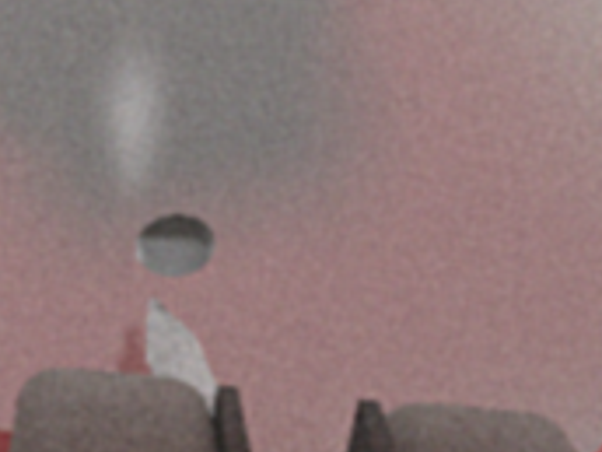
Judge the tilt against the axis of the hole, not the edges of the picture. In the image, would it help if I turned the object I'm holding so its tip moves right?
Yes
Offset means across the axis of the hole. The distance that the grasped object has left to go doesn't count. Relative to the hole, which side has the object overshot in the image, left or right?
Left
